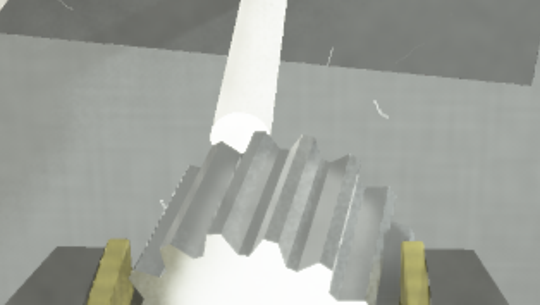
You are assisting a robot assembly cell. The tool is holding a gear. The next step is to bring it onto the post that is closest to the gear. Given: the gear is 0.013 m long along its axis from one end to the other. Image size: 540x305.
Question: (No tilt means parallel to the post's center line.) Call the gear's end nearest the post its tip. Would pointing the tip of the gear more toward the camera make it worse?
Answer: Yes

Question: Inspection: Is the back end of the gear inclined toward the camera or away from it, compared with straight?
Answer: The back end is inclined 3.0° away from the camera.

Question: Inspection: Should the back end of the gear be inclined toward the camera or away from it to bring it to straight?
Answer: The back end should be inclined 3.0° toward the camera.

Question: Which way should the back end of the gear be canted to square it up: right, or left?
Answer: It should be canted right.

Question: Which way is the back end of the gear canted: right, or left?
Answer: It's canted left.

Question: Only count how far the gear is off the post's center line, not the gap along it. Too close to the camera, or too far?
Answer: Too close.

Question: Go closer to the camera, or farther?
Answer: Farther.

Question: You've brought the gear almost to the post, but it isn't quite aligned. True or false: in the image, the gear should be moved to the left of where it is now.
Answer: True

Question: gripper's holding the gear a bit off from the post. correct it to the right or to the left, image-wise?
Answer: to the left
